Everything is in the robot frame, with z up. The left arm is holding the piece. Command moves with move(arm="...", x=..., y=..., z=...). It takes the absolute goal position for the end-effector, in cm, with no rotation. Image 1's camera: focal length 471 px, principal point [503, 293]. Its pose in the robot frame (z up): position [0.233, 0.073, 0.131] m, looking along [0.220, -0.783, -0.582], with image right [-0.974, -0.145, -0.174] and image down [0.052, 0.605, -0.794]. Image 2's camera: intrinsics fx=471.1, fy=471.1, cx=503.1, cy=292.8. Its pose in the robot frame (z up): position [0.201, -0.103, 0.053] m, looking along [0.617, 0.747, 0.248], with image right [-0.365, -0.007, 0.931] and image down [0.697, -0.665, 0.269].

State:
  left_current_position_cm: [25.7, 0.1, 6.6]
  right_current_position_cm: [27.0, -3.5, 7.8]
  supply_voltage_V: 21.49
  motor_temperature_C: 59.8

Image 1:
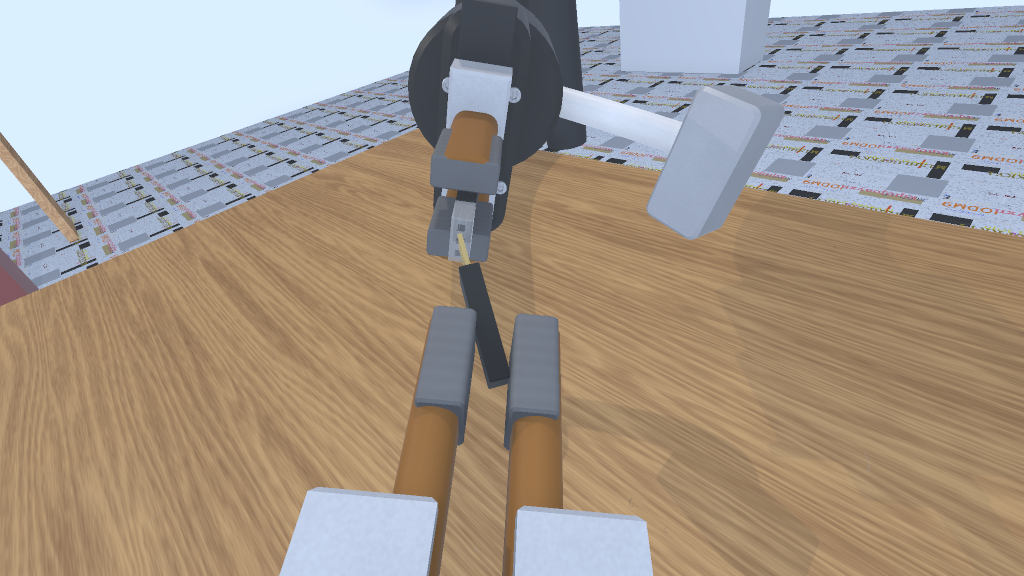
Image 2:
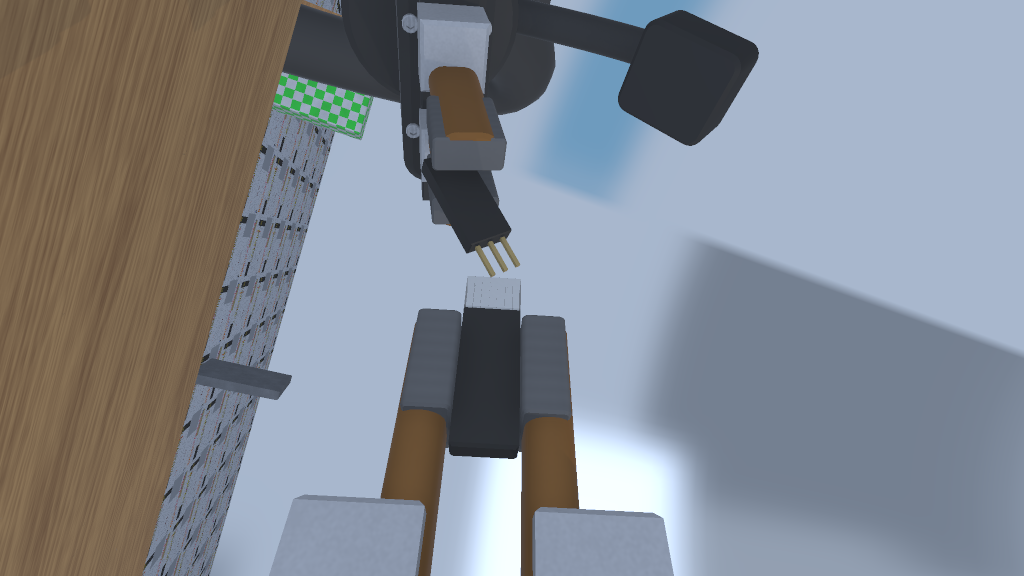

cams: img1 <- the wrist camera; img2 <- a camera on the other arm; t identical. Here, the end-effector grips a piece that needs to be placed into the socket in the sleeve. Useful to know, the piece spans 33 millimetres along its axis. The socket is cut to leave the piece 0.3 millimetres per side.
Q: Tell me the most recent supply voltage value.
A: 21.49 V
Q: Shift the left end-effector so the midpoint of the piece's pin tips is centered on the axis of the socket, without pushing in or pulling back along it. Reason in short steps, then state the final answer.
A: Now at [25.7, 0.1, 6.6]
Move by [0.1, 0.0, -0.2]
x: 25.7 + 0.1 = 25.8
y: 0.1 + 0.0 = 0.1
z: 6.6 - 0.2 = 6.4
So: move(arm="left", x=25.8, y=0.1, z=6.4)
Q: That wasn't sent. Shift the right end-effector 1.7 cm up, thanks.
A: move(arm="right", x=27.0, y=-3.5, z=9.5)
